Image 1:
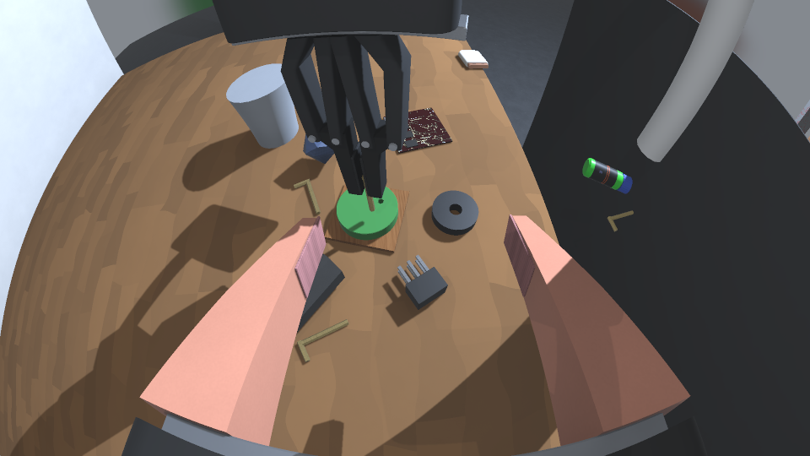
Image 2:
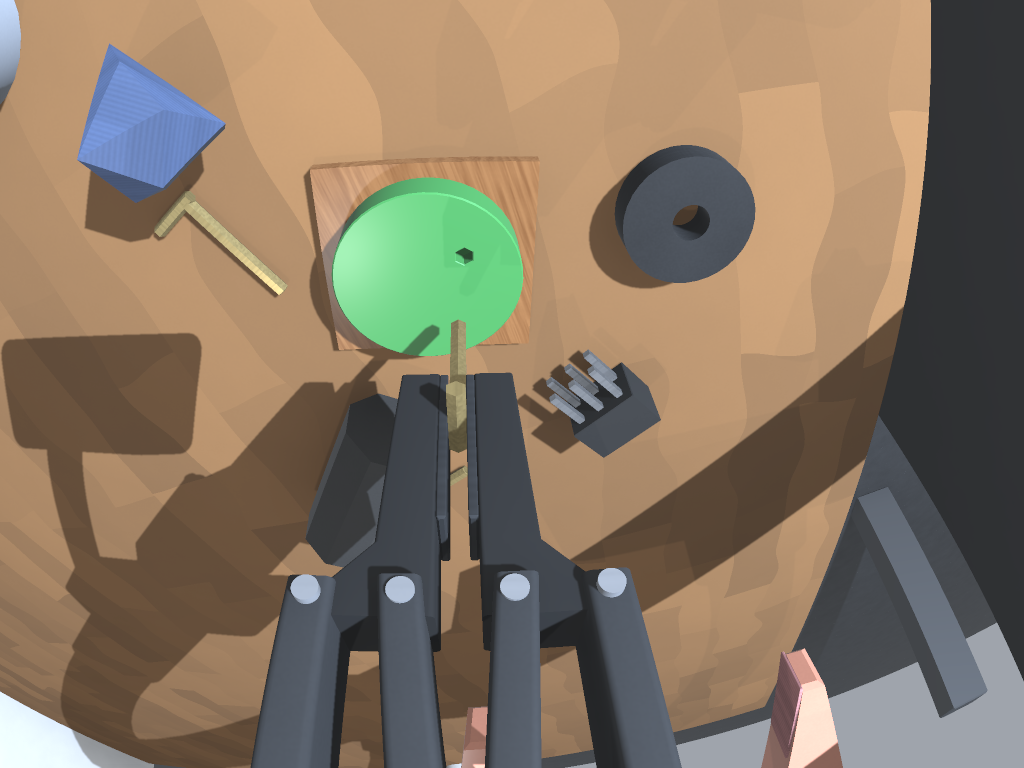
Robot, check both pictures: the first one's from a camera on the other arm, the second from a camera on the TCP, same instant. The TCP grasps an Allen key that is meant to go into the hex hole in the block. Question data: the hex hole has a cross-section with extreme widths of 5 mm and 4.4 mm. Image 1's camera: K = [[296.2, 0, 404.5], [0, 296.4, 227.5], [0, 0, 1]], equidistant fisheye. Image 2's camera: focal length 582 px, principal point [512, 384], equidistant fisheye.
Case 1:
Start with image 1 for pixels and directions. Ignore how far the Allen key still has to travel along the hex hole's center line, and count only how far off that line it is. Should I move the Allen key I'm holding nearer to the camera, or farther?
I should move it farther.

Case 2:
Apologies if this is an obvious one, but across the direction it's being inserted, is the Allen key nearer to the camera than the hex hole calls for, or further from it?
nearer

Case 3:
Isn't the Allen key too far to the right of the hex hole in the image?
No

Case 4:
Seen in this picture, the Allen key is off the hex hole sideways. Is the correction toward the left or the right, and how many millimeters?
Toward the right, 7.5 mm
